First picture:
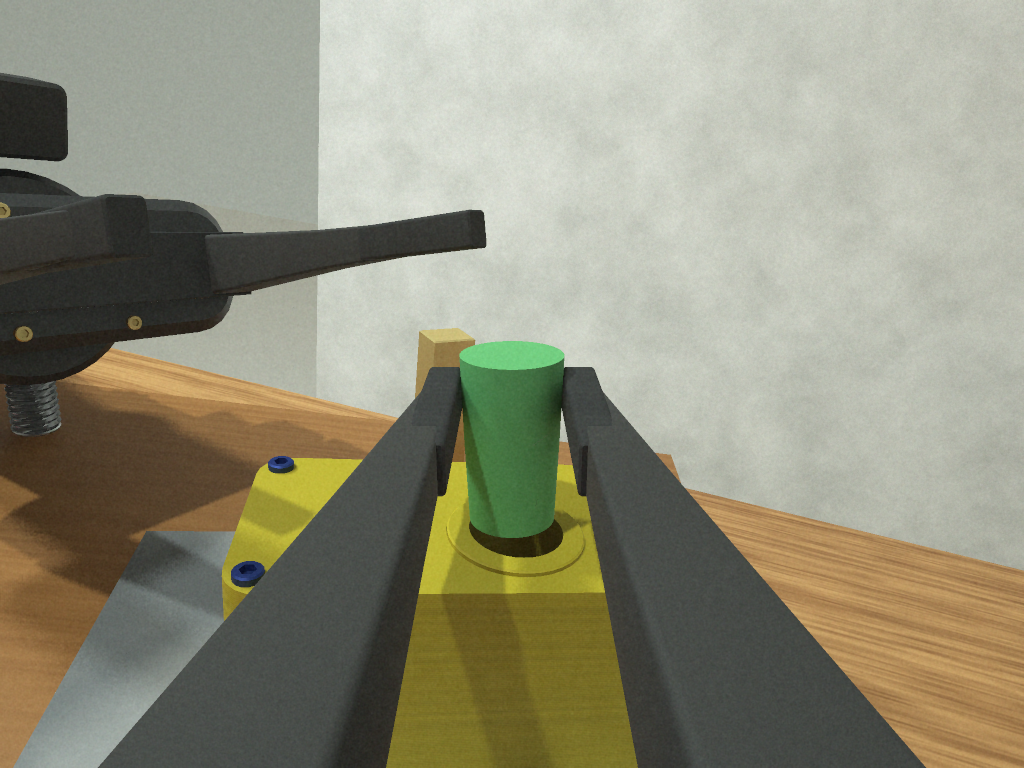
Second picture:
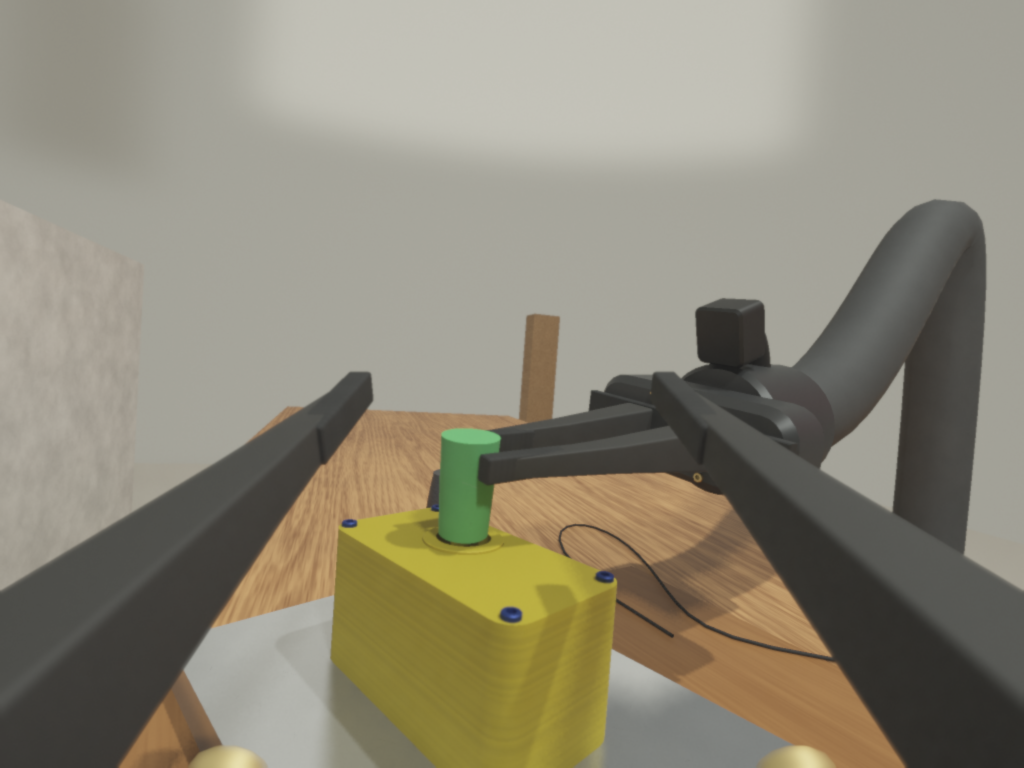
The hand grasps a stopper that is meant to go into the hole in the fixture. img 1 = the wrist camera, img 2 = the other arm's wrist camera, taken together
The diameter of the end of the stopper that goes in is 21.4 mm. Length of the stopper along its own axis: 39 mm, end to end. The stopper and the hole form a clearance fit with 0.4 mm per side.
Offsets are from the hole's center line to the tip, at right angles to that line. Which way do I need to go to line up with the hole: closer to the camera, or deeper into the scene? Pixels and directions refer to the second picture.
Deeper into the scene.
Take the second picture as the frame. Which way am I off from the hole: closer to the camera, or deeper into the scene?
Closer to the camera.
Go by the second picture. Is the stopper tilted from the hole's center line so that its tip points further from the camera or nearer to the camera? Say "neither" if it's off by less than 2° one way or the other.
Further
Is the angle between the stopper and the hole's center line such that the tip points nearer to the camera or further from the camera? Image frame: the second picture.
Further
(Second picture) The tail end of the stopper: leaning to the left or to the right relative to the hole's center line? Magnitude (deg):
1° right
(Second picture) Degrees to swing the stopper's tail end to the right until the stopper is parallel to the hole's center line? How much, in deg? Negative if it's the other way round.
-1
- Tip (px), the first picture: [511, 516]
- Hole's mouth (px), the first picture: [516, 529]
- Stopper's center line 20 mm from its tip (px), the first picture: [511, 436]
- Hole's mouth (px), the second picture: [463, 536]
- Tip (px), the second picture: [463, 531]
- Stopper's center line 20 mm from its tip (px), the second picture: [467, 483]
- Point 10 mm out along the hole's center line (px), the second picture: [465, 512]
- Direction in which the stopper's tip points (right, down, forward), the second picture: [-0.09, 0.98, 0.15]
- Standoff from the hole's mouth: 3 mm
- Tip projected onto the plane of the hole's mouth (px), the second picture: [462, 538]
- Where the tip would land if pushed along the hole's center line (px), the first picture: [510, 525]
